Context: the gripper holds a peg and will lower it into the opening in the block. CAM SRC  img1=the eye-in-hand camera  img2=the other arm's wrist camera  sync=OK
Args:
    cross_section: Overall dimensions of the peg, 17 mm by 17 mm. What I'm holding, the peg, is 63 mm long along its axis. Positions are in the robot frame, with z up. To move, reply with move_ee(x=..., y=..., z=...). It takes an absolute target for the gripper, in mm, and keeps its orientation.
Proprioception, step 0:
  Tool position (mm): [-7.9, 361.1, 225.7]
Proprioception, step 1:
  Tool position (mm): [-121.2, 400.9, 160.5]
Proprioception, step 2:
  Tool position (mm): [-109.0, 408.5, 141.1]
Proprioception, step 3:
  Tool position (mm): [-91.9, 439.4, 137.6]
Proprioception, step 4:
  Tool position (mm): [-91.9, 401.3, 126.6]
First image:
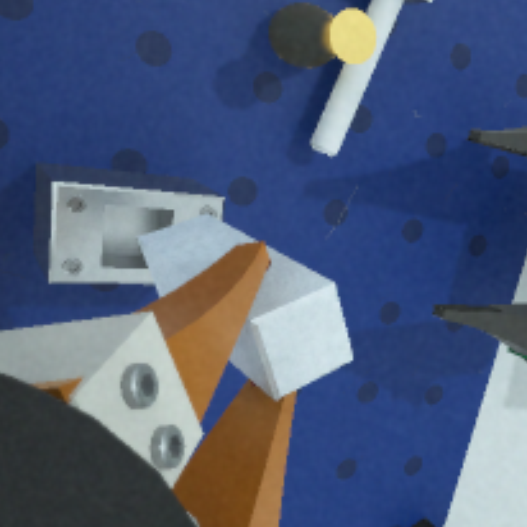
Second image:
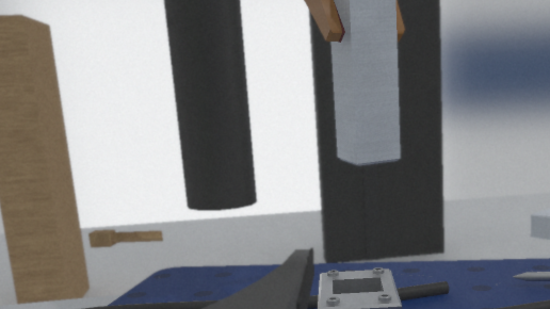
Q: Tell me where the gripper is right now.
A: [-91.9, 401.3, 126.6]
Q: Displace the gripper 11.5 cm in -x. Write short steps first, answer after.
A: Now at [-91.9, 401.3, 126.6]
Move by [-115.0, 0.0, 0.0]
x: -91.9 - 115.0 = -206.9
y: 401.3 + 0.0 = 401.3
z: 126.6 + 0.0 = 126.6
So: move_ee(x=-206.9, y=401.3, z=126.6)
